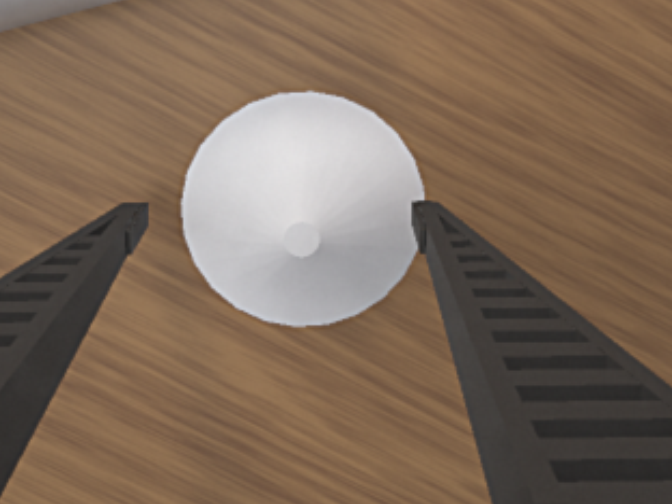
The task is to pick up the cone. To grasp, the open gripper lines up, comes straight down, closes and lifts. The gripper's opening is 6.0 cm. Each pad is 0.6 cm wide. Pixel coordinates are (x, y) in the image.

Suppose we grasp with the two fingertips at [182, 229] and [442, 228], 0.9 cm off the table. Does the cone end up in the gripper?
No
